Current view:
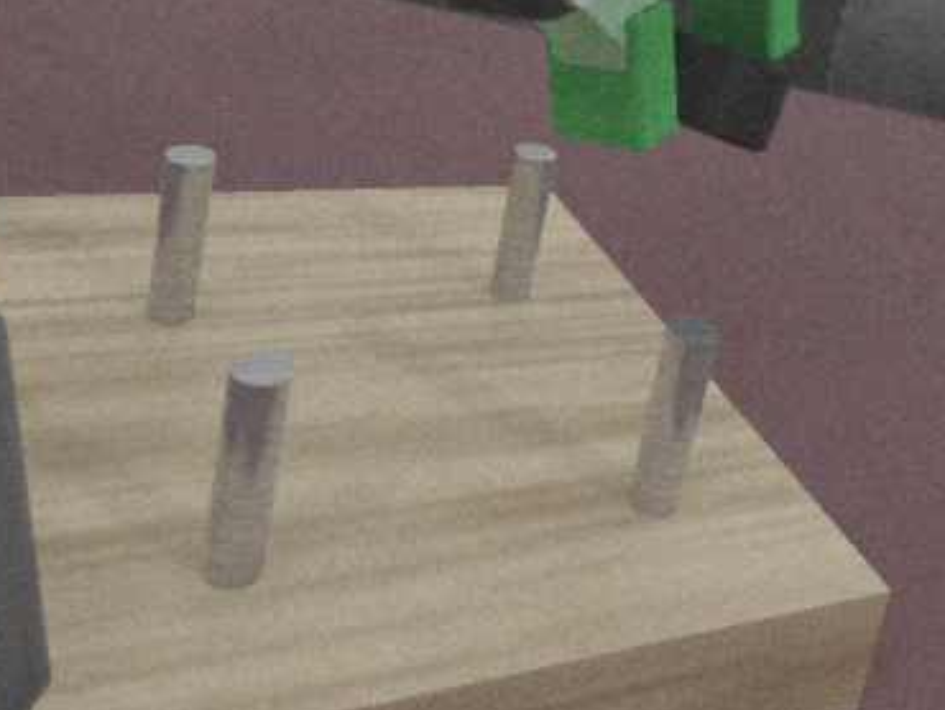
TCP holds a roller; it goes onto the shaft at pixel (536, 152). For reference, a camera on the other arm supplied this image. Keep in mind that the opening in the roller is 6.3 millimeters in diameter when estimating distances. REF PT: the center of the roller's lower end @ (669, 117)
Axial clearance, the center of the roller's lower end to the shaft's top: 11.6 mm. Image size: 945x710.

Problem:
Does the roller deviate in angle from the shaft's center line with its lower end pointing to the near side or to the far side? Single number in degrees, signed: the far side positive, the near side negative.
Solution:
-17

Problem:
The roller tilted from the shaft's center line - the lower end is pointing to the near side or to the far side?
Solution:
Near side

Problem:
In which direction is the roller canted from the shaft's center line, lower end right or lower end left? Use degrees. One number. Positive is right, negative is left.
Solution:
-10

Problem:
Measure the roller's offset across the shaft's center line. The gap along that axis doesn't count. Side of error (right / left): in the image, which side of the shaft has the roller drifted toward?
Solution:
Right

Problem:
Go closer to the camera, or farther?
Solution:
Farther.

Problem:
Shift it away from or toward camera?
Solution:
Away
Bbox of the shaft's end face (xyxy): [515, 143, 557, 161]
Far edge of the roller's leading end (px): (661, 110)
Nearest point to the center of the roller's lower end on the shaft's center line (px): (551, 75)
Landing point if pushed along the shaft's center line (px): (652, 196)
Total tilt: 20 degrees
